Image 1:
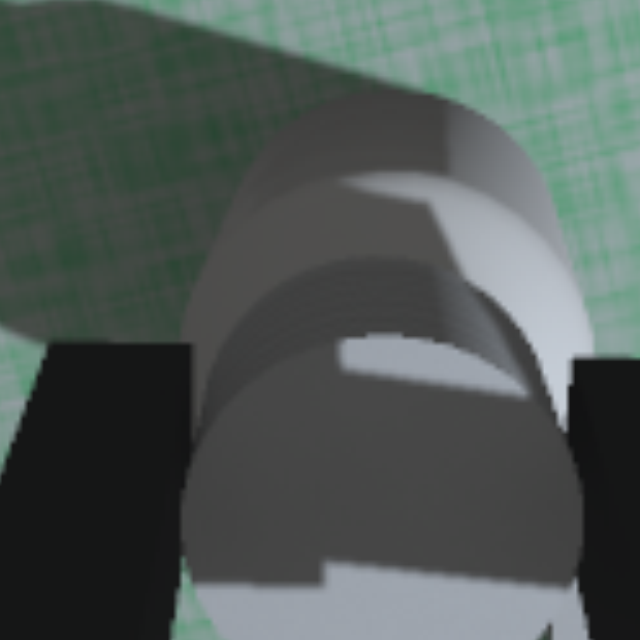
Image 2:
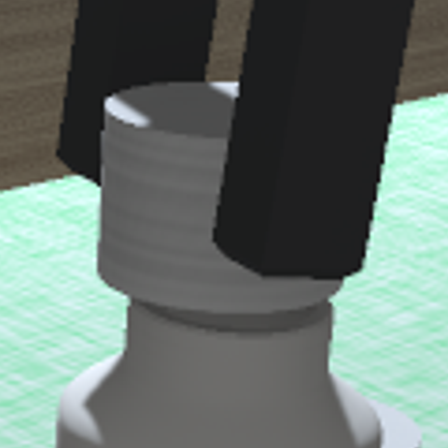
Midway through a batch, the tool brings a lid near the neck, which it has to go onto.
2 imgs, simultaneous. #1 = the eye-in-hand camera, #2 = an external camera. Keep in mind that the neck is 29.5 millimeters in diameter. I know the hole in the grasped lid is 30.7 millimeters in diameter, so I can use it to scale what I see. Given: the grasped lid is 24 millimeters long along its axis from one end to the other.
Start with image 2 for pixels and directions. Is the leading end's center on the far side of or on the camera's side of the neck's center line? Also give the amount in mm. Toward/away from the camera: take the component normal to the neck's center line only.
camera's side, 2.0 mm
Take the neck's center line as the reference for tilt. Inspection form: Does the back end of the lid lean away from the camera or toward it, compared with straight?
The back end leans 3° away from the camera.
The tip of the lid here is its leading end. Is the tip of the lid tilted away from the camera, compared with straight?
No
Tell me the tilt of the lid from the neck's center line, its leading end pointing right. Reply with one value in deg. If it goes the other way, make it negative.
1
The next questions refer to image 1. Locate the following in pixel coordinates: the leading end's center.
(375,423)
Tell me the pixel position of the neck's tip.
(381,436)
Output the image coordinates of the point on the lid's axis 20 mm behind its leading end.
(381,508)
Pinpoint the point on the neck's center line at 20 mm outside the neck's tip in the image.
(376,520)
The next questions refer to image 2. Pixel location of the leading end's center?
(219,276)
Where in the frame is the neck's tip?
(231,298)
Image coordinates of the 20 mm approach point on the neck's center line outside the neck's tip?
(245,162)
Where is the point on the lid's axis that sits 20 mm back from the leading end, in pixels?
(229,137)
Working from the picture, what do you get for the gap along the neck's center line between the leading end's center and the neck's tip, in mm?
3.7 mm
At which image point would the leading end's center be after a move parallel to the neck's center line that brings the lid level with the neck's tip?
(216,301)
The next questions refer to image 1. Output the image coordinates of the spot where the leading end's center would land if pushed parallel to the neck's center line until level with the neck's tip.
(376,409)
